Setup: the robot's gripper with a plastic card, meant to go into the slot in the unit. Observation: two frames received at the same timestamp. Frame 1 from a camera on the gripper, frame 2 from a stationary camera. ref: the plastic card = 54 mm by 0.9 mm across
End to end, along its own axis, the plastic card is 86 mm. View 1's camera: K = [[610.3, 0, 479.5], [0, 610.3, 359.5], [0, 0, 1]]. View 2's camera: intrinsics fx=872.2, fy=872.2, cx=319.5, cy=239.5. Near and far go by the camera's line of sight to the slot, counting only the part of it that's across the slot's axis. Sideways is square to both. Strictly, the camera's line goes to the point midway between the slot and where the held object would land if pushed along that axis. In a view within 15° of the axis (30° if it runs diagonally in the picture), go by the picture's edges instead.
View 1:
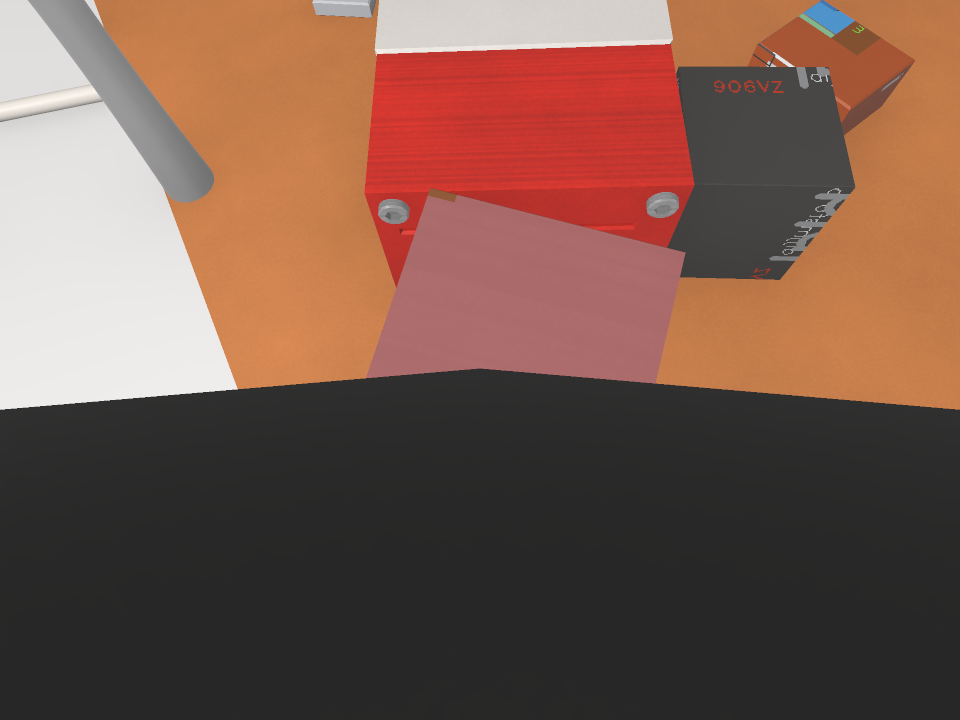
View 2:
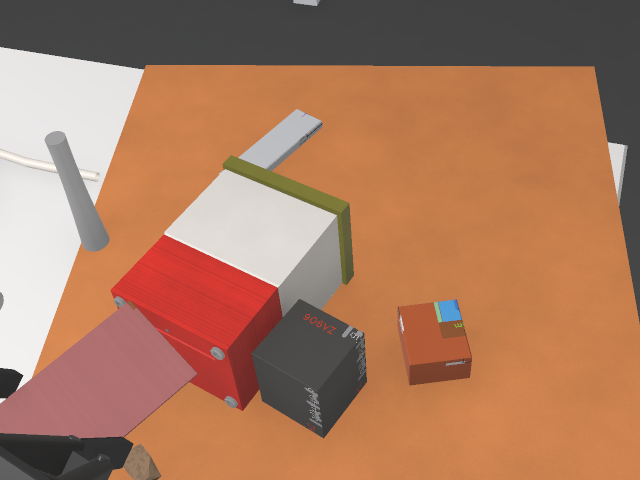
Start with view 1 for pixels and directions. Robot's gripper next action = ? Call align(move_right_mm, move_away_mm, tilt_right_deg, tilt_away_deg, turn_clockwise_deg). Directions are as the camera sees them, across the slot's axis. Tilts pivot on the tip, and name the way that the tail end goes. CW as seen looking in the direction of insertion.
align(-8.5, 15.0, 17, -8, -2)
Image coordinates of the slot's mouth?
(516, 228)
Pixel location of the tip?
(555, 220)
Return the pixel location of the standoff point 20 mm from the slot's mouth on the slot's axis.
(519, 304)
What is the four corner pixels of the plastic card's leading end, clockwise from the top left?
(436, 188), (678, 250), (677, 252), (437, 191)
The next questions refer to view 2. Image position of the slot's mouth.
(169, 335)
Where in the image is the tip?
(162, 335)
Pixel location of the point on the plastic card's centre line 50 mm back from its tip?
(74, 408)
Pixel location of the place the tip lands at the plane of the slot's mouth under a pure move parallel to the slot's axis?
(174, 322)
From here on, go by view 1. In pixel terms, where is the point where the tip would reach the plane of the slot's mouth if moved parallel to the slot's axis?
(553, 185)
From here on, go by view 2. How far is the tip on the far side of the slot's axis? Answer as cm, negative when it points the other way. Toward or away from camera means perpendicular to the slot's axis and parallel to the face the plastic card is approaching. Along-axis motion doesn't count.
-1.7
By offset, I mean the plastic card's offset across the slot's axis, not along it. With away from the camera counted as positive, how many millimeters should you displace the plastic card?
17 mm
